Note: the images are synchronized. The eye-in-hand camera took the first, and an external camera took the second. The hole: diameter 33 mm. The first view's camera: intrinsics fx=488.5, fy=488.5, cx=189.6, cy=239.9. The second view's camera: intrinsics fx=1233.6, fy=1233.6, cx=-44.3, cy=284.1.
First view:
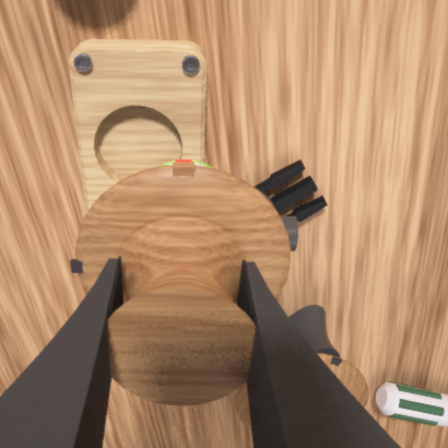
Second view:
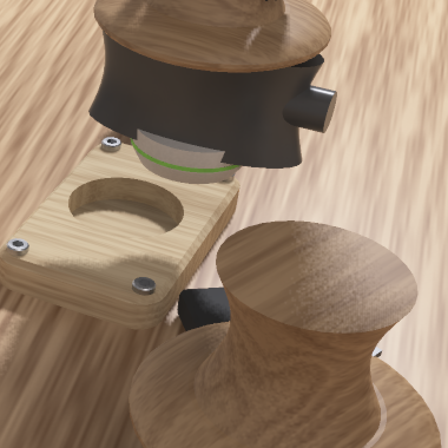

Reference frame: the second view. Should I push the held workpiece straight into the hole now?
Not yet. Move the held workpiece 15 mm left and 12 mm to the far side. Then slide it straight in.
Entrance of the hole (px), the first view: [138, 149]
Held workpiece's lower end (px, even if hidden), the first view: [185, 197]
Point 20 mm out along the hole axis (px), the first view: [132, 172]
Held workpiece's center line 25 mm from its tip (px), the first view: [183, 236]
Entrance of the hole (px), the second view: [125, 206]
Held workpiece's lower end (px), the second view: [188, 159]
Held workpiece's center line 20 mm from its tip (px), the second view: [199, 90]
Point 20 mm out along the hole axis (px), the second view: [133, 144]
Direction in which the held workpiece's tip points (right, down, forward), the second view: [-0.04, 0.83, 0.56]
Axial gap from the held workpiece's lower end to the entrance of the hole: 24 mm
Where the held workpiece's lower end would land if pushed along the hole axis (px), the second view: [176, 235]
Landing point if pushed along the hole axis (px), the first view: [186, 167]
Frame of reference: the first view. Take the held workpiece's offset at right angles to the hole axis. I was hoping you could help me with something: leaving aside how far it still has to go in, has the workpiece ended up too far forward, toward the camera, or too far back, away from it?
back
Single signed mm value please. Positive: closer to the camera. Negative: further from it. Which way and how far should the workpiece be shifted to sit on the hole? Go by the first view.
5
